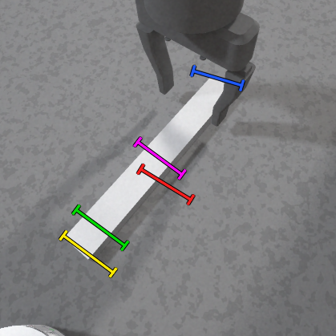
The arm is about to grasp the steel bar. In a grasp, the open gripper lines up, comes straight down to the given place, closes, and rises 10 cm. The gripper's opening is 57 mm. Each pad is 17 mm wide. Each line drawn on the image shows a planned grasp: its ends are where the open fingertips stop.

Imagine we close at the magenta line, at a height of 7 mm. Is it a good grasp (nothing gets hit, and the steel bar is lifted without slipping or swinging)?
Yes
